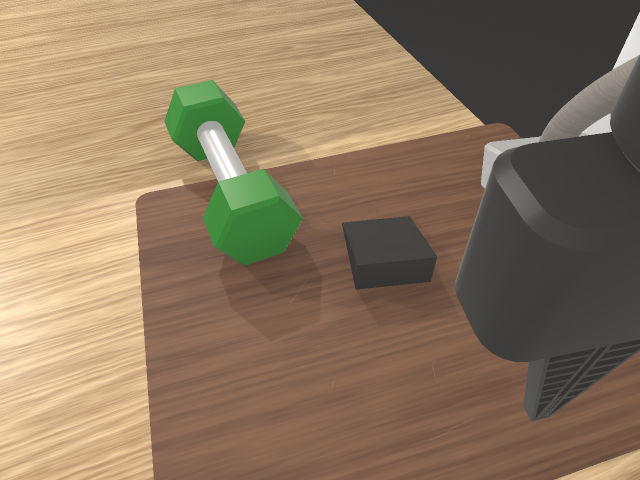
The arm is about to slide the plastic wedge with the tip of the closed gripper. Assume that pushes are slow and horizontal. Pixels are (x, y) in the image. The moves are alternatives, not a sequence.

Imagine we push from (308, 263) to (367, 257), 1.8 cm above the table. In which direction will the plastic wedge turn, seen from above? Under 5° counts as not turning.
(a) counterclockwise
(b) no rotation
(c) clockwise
a

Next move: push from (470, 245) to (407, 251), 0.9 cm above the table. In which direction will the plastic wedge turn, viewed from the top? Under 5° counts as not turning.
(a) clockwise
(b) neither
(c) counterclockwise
b

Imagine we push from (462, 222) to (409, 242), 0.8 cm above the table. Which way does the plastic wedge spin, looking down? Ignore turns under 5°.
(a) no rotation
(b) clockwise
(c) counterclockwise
a
